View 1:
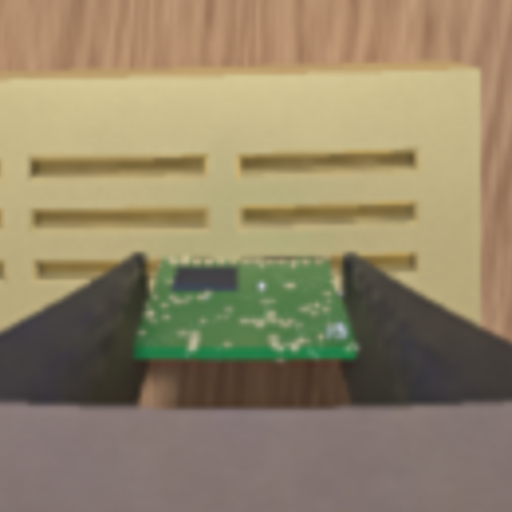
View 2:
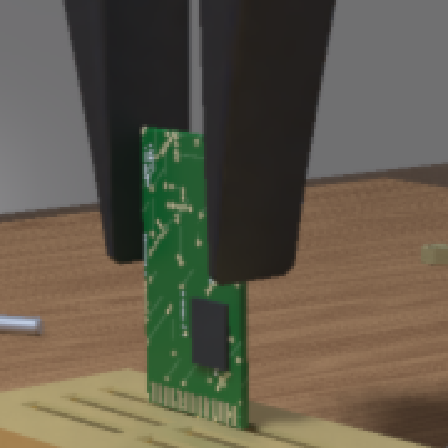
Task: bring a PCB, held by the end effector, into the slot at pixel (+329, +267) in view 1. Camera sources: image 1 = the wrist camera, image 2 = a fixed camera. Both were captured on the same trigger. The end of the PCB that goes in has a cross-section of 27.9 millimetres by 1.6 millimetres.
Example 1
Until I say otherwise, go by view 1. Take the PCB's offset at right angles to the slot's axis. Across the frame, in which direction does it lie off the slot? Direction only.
left

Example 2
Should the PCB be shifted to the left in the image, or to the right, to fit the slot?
It should be shifted to the right.

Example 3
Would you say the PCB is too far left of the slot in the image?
Yes
